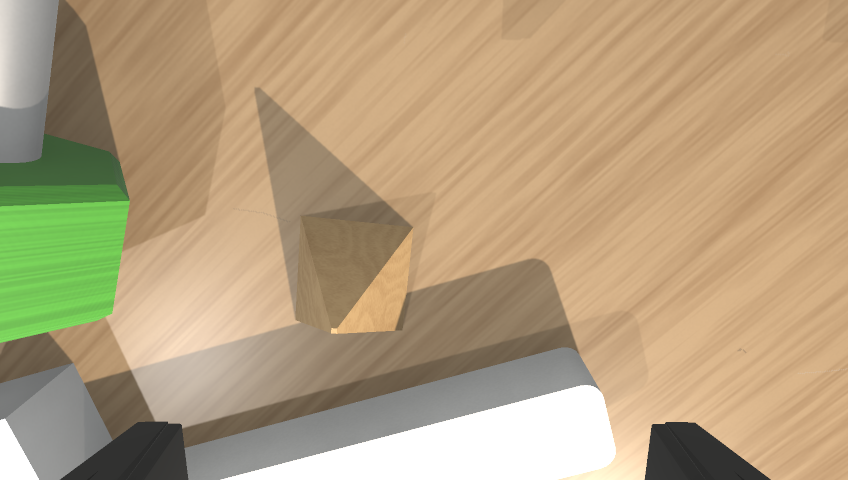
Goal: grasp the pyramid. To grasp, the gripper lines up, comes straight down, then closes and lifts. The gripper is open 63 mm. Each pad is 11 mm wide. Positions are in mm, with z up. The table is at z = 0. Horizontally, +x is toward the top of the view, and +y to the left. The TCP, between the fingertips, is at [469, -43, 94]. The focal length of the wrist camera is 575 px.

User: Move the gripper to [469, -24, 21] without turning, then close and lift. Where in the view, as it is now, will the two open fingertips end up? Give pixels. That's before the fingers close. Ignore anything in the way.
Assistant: [220, 277] and [462, 278]

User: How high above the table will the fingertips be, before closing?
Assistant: 21 mm

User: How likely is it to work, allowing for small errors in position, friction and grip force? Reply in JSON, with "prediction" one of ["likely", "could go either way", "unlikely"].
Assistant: {"prediction": "likely"}

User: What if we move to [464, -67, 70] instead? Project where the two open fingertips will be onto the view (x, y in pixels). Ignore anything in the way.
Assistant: [372, 394] and [721, 395]
